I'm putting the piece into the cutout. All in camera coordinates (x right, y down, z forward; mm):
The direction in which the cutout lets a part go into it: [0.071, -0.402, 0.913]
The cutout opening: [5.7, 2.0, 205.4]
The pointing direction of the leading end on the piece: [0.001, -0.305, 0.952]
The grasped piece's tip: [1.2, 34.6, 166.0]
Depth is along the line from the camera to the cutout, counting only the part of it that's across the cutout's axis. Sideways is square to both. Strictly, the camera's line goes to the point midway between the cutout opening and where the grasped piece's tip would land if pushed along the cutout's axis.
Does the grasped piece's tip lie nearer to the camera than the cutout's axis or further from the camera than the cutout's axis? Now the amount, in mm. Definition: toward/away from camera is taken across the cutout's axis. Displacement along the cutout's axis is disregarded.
further, 14 mm

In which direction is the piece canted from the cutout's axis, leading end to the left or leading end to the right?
left

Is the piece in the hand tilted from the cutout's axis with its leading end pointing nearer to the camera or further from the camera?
further
